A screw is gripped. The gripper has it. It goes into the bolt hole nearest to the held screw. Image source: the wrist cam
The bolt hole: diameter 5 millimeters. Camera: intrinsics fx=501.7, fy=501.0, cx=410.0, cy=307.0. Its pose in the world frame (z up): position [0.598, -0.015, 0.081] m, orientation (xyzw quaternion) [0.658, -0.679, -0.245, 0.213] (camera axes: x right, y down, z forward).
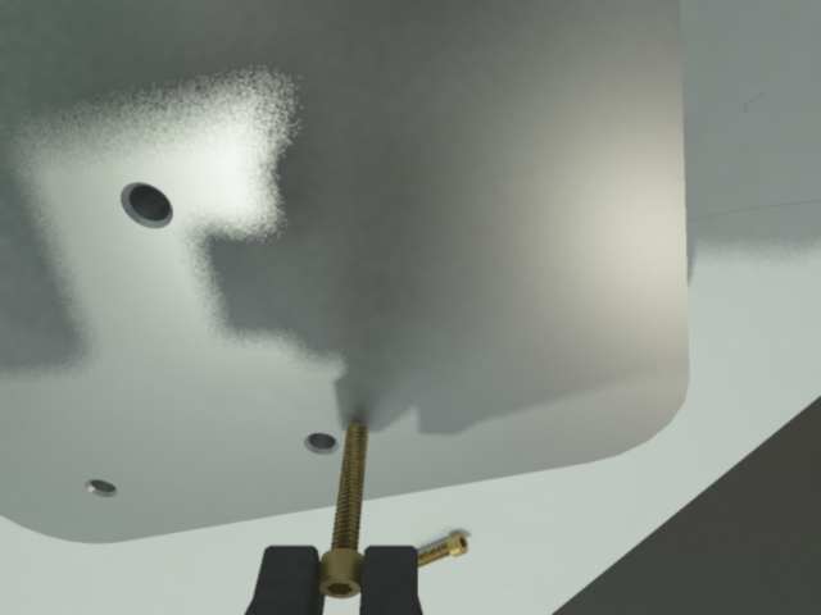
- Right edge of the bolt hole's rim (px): [335, 446]
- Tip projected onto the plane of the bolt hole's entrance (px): [357, 428]
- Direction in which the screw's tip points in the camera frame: [0.00, -0.58, 0.82]
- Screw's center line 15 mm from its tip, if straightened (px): [346, 508]
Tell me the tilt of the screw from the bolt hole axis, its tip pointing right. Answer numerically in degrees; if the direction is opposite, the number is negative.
-1
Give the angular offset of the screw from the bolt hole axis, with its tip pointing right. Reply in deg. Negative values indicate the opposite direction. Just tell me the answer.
-1
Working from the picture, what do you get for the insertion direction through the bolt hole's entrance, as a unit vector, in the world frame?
[0.00, 0.00, -1.00]
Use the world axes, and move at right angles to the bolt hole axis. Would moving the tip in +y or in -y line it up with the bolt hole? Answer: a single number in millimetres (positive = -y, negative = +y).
-7
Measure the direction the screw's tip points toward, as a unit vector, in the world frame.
[-0.05, 0.04, -1.00]
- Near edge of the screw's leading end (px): [359, 422]
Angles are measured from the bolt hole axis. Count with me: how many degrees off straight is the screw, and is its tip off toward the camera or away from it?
3 degrees, away from the camera.
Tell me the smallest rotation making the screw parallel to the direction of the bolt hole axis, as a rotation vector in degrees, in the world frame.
[-2, -3, 0]
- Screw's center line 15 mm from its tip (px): [349, 506]
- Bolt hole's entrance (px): [321, 444]
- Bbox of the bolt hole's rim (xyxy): [307, 435, 335, 452]
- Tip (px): [357, 429]
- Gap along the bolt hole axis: 0 mm
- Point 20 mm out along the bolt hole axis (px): [298, 553]
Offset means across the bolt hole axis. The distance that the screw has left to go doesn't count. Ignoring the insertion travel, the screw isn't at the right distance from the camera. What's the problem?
It's too close to the camera.
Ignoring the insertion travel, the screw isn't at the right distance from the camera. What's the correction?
Move it farther from the camera.
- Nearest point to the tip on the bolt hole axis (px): [321, 445]
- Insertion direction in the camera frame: [0.03, -0.61, 0.79]
